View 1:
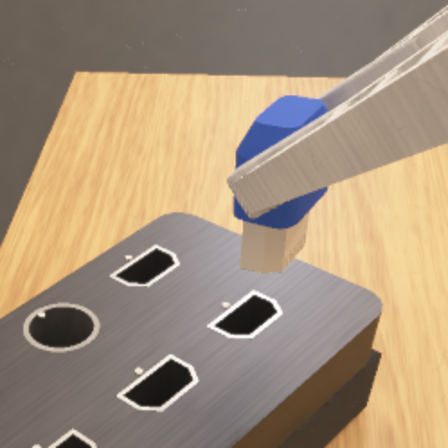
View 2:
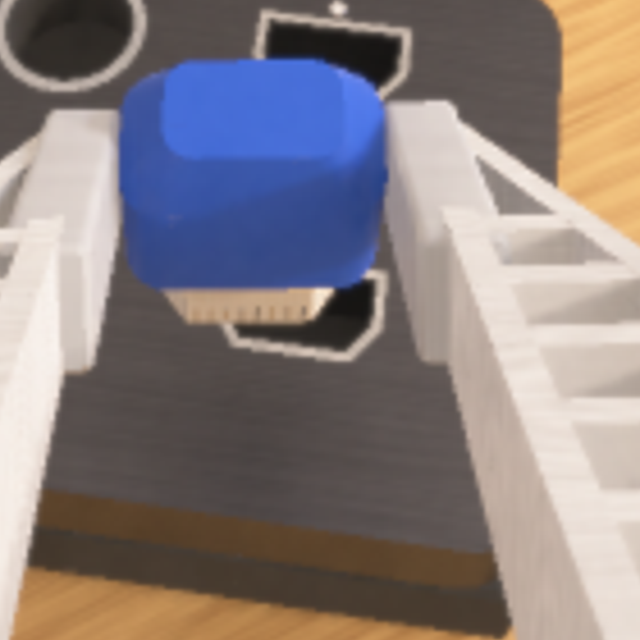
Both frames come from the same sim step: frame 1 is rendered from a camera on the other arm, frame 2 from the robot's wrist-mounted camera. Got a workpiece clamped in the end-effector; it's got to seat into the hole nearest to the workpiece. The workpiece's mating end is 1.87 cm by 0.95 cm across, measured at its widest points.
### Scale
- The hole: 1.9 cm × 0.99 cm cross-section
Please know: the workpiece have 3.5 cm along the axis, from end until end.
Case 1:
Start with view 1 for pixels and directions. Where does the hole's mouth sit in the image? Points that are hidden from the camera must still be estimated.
(248, 316)

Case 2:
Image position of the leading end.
(275, 254)

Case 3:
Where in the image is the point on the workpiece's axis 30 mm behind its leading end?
(287, 135)

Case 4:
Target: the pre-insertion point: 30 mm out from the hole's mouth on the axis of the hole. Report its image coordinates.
(261, 220)

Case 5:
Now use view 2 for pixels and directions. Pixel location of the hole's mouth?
(297, 306)

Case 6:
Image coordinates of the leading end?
(248, 281)

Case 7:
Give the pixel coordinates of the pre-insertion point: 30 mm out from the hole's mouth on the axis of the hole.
(303, 203)

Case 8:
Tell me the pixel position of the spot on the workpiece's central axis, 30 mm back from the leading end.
(253, 139)

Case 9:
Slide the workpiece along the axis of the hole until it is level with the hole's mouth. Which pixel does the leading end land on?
(249, 363)

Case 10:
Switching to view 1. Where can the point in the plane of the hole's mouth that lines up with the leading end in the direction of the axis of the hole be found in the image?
(262, 337)

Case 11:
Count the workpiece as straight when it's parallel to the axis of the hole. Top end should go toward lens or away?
toward

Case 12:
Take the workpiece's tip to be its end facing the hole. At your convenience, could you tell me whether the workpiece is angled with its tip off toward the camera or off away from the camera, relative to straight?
Toward

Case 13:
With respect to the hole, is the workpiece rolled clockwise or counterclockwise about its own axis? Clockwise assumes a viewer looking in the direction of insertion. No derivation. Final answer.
Counterclockwise

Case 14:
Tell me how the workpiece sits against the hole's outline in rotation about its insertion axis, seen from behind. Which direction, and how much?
Counterclockwise, 9.6 degrees

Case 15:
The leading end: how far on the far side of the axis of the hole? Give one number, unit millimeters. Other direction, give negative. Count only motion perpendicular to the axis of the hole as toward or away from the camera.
-8.2

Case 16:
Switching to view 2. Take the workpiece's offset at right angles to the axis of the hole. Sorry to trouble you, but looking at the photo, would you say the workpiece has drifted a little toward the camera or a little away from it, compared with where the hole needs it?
toward

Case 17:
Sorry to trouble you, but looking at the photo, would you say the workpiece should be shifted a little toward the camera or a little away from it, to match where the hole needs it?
away

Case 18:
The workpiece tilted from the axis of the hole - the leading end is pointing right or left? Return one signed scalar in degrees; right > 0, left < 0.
-1.0

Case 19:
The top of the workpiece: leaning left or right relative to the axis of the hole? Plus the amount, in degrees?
Right, 1.0 degrees
